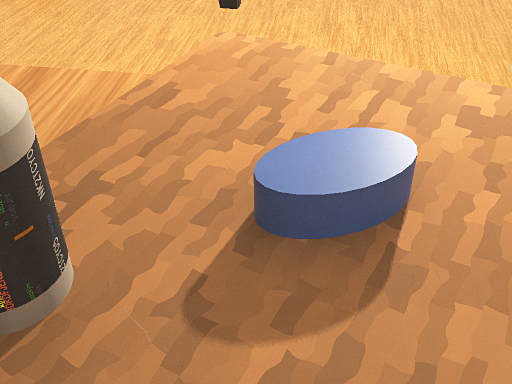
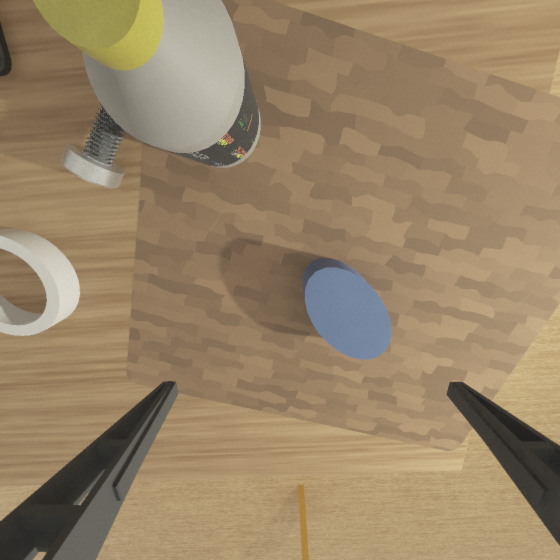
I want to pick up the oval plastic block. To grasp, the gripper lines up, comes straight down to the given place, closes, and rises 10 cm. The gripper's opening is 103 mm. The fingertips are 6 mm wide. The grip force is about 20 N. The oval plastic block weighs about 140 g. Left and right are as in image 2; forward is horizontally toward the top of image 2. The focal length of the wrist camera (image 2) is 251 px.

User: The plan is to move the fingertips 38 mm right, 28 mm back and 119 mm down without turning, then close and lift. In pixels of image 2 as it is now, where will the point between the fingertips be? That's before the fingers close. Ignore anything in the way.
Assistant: (339, 313)

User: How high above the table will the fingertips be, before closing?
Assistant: 35 mm

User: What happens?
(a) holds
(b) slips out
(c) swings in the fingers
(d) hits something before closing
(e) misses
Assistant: e

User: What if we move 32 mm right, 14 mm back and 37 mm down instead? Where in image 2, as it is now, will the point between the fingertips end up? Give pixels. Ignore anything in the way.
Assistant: (362, 358)

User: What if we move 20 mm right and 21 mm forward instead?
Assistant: (371, 340)

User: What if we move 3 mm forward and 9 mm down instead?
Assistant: (309, 366)

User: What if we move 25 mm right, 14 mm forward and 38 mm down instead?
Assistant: (354, 310)

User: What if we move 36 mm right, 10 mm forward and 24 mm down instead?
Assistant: (385, 332)

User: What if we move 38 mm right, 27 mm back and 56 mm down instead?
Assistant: (361, 357)

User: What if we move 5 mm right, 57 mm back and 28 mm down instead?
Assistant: (310, 432)

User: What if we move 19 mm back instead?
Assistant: (309, 424)
